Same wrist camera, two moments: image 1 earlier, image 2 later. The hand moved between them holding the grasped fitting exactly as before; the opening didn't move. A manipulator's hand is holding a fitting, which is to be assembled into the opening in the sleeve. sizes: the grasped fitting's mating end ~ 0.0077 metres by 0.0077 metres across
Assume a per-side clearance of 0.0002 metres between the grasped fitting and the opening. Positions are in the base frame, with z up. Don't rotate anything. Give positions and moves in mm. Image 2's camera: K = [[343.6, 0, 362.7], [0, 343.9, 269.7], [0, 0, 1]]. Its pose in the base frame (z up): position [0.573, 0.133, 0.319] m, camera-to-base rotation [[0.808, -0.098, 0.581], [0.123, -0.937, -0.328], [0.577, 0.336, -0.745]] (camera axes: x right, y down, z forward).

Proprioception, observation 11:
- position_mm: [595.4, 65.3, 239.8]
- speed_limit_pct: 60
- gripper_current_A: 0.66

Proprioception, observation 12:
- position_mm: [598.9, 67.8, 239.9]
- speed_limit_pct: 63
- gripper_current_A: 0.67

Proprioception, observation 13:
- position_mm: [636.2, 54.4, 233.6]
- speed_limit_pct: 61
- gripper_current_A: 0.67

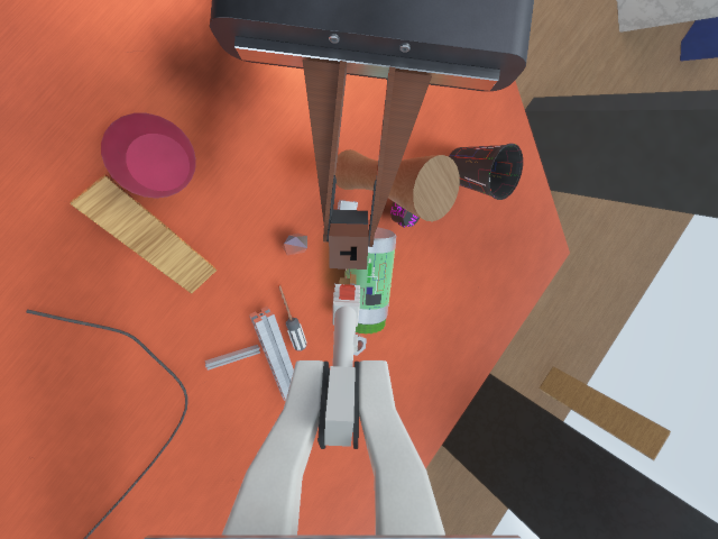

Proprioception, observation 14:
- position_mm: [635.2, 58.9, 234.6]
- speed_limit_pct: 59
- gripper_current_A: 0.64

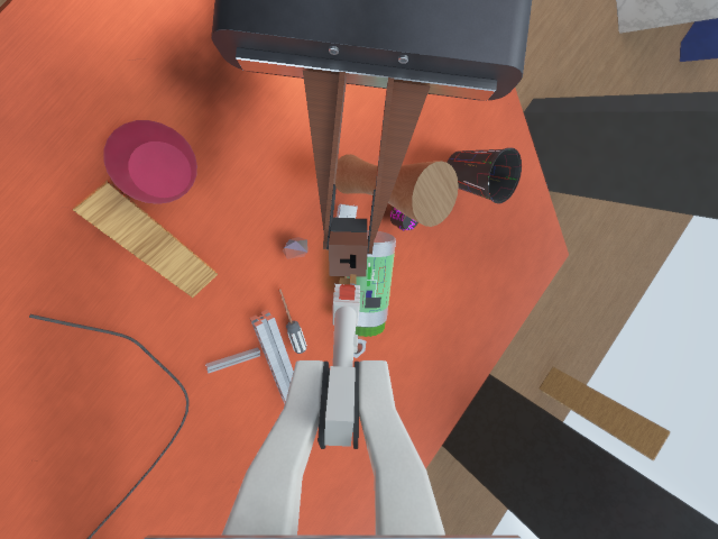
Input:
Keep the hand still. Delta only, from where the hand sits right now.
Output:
[0.0, 0.0, 0.0]
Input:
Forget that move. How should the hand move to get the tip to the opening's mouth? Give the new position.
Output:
[638.7, 65.9, 228.1]
